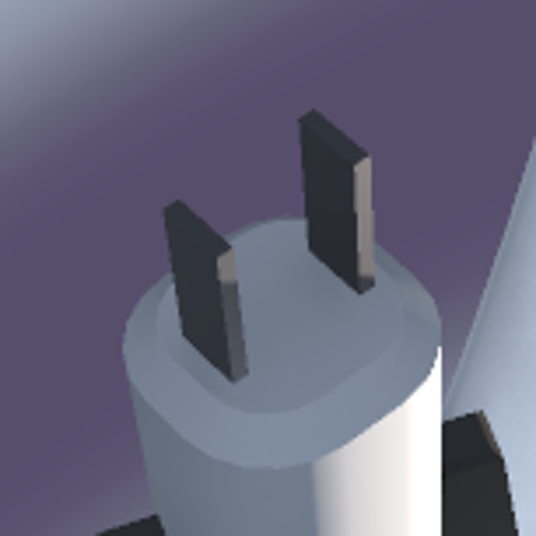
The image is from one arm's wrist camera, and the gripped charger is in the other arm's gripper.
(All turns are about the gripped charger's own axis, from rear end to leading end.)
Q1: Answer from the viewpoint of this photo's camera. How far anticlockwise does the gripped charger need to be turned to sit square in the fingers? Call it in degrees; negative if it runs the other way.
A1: -20

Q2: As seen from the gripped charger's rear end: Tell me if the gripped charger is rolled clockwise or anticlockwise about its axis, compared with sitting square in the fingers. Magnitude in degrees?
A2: clockwise, 20°
